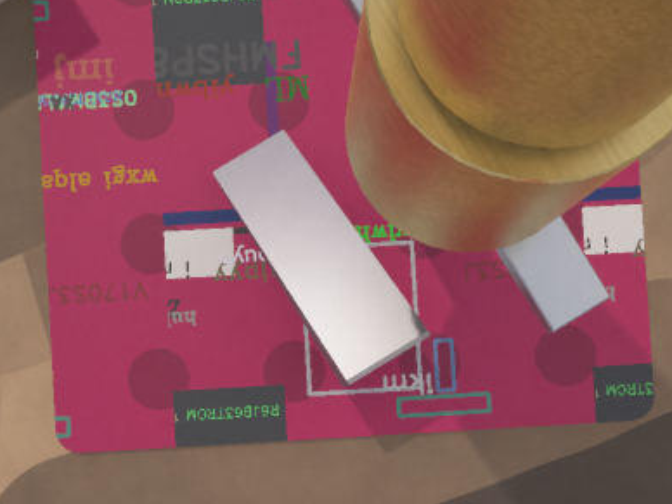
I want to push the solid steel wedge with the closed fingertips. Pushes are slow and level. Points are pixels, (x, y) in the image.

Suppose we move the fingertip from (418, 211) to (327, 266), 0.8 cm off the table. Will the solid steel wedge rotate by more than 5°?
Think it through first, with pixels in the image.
In the image, it goes mostly left.
The center of mass is at (333, 284).
The push's line passes above the center of mass.
Pushing left, above the center of mass, turns it counterclockwise.
Answer: Yes.
